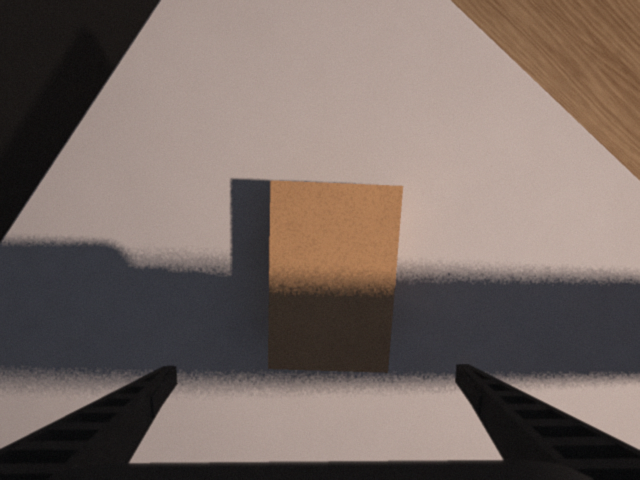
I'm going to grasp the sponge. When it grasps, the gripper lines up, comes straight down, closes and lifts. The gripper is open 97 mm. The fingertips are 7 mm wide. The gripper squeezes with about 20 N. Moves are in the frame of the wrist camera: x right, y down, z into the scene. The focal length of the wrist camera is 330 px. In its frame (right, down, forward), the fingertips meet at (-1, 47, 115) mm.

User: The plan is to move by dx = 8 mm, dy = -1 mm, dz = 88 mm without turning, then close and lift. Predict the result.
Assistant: It's held firmly, and lifts cleanly.
